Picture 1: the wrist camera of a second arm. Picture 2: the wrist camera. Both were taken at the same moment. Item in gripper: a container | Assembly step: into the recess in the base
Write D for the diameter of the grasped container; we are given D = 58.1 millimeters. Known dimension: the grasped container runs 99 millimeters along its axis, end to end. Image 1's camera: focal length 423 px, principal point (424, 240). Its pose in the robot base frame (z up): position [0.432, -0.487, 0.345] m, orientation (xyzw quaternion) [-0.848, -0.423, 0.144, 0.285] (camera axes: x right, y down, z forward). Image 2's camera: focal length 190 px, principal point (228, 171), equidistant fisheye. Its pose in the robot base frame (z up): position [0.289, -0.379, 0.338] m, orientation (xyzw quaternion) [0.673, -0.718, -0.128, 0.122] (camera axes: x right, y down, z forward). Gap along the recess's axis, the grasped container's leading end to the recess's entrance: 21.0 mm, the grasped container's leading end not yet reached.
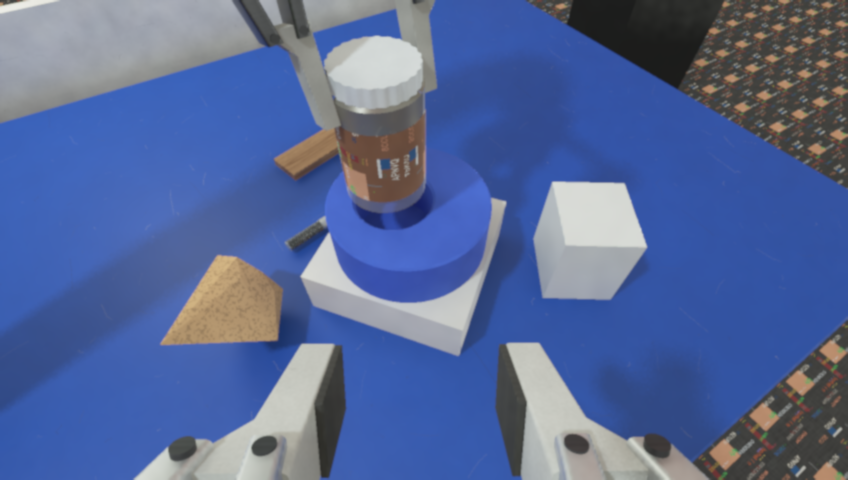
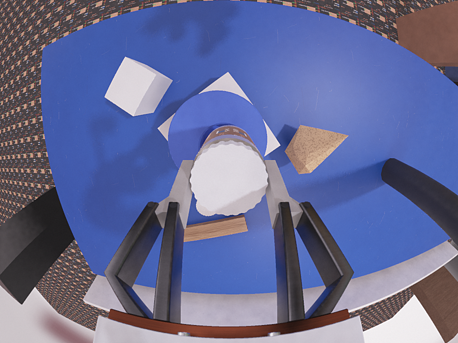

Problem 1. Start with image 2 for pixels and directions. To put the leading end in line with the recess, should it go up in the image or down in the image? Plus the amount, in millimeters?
down, 3.6 mm
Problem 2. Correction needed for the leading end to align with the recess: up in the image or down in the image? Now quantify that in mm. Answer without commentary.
down, 3.6 mm
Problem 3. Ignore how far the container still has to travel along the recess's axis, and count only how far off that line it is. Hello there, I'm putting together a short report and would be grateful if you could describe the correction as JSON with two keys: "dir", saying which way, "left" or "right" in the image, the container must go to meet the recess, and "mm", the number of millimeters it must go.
{"dir": "left", "mm": 7.0}
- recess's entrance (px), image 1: (393, 197)
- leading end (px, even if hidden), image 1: (386, 185)
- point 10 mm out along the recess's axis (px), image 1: (393, 188)
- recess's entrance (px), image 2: (223, 148)
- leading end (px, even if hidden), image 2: (228, 149)
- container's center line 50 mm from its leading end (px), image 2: (228, 161)
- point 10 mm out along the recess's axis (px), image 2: (223, 149)
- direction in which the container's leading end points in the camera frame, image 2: [0.00, -0.35, 0.94]
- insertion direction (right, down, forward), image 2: [0.00, -0.35, 0.94]
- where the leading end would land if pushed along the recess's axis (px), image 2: (228, 145)
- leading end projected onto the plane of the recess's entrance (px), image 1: (388, 204)
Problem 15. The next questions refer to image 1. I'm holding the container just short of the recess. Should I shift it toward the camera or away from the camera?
I should shift it away from the camera.
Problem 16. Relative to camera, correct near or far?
Far
